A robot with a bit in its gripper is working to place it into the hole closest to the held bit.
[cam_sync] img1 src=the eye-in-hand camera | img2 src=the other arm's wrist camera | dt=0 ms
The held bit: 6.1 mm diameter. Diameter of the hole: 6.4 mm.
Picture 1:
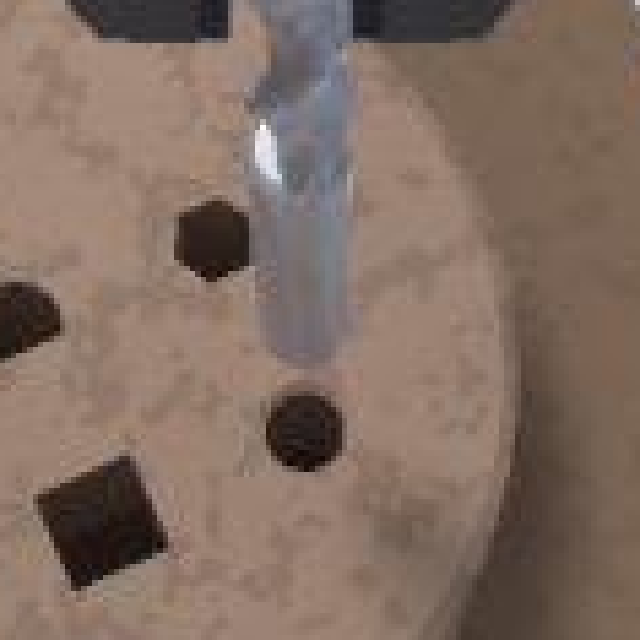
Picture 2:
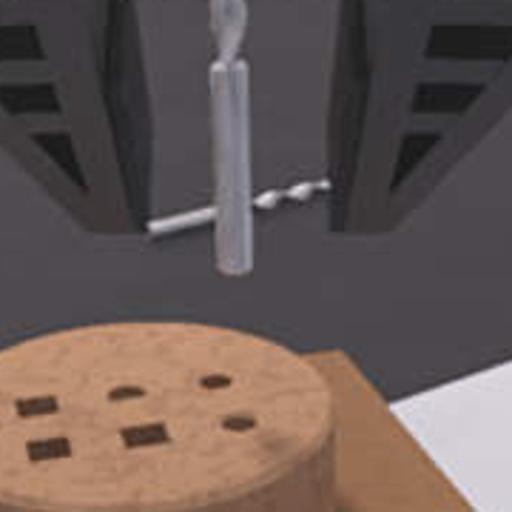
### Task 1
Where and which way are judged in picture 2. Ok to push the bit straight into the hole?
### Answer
Yes. It's lined up and straight, so push it straight in.
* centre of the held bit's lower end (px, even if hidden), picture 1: (304, 327)
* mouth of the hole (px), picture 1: (305, 430)
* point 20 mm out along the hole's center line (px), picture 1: (303, 363)
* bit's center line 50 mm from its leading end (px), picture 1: (296, 52)
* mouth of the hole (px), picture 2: (238, 421)
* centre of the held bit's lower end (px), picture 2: (234, 269)
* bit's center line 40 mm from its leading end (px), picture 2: (228, 40)
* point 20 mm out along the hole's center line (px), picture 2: (235, 320)
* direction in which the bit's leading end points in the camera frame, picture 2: [0.02, 0.92, 0.39]
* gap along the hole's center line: 29.4 mm
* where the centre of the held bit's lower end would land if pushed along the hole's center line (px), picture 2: (239, 421)
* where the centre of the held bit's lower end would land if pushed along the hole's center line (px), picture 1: (306, 430)
